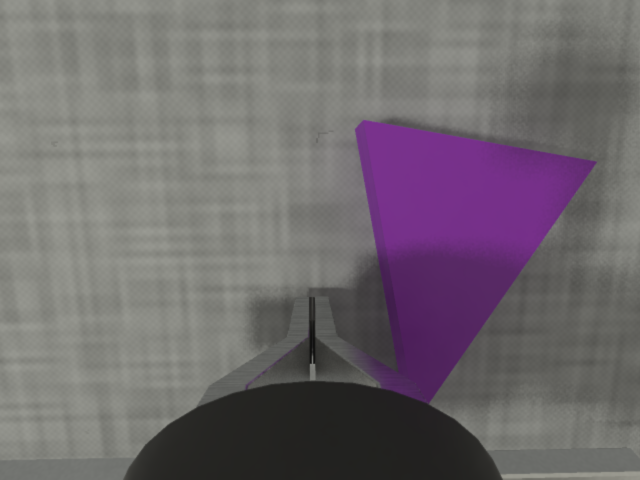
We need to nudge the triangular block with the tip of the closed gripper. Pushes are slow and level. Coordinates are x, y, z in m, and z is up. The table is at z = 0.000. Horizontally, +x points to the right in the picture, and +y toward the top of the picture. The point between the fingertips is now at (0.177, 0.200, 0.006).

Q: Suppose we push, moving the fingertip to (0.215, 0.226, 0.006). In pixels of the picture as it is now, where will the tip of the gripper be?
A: (413, 250)

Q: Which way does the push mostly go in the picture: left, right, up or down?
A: right

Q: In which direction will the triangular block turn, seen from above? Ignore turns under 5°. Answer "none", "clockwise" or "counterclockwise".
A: none

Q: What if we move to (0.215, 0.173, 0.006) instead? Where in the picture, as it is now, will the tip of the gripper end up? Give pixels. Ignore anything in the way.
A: (406, 381)

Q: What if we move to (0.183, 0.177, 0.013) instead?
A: (327, 383)

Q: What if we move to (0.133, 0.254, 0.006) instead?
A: (186, 176)

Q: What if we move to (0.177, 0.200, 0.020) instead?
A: (312, 333)
